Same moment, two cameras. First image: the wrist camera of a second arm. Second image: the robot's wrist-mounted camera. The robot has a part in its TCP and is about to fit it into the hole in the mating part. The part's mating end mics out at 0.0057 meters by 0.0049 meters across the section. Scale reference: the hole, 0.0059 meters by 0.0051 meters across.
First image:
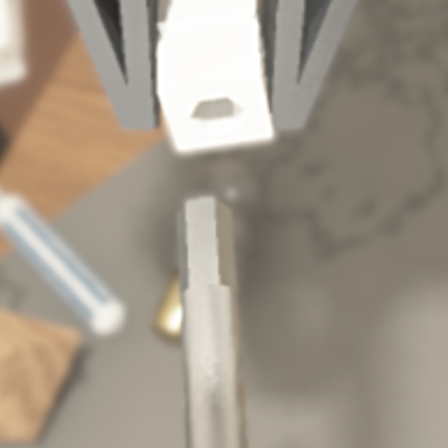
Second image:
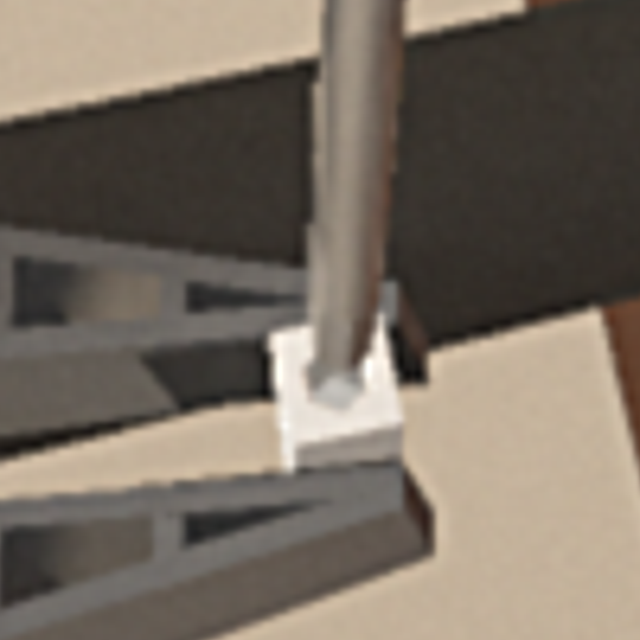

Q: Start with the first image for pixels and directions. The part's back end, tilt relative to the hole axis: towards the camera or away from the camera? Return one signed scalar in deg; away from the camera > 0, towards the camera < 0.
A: 3
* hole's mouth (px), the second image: [337, 377]
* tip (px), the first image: [203, 208]
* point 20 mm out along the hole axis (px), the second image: [332, 275]
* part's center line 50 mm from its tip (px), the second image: [363, 25]
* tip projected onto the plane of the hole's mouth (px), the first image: [199, 119]
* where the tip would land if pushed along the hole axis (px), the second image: [343, 398]
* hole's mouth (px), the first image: [217, 115]
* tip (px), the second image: [341, 343]
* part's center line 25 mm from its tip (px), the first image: [216, 445]
